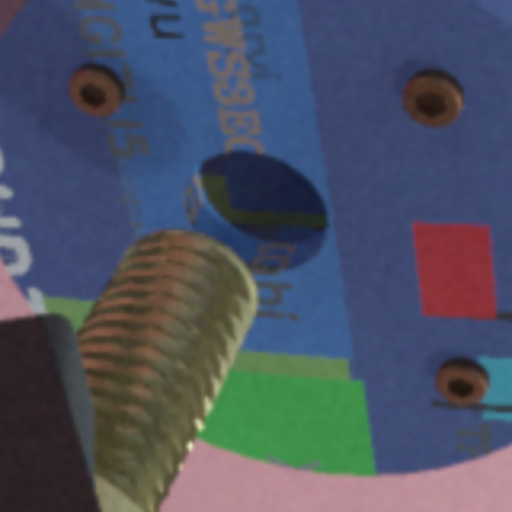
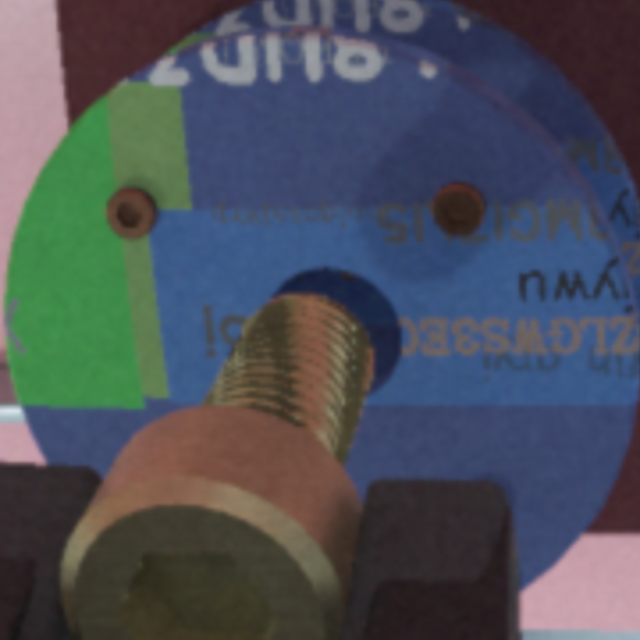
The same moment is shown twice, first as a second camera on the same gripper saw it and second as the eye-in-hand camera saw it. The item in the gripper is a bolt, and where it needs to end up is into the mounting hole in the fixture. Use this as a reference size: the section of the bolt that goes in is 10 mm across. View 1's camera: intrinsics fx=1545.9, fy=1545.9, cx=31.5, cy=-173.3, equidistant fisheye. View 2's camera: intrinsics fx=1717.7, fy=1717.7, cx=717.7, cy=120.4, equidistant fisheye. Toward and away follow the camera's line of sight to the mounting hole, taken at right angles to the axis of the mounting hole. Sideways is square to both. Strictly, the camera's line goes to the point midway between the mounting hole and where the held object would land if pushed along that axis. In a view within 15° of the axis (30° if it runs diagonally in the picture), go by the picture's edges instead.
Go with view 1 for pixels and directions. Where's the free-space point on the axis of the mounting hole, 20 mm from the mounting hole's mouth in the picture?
(156, 404)

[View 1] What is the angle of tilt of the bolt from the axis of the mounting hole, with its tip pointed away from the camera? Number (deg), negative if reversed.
+3

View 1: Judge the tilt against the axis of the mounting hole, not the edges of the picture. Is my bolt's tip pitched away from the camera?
Yes.

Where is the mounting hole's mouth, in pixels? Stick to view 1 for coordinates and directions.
(255, 212)

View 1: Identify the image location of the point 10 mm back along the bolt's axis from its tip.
(138, 377)

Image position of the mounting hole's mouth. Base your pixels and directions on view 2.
(332, 335)

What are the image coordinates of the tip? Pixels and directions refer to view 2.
(307, 355)

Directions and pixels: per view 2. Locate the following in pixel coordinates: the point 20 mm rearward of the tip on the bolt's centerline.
(251, 487)

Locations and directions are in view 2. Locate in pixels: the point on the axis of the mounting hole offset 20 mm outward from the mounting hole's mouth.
(267, 447)

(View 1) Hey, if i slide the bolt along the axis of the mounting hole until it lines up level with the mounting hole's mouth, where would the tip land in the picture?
(230, 208)

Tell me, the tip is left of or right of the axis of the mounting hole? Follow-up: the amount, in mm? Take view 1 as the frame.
Left, 1.7 mm

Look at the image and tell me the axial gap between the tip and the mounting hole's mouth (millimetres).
8.6 mm

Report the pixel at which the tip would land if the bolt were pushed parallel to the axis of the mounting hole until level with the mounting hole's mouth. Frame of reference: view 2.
(332, 312)

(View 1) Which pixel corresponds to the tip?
(190, 284)

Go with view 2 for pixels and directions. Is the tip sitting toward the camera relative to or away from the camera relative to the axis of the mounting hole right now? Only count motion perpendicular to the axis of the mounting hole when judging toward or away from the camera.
Toward

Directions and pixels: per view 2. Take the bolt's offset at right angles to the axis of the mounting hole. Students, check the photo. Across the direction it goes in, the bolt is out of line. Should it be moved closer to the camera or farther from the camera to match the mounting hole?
Farther
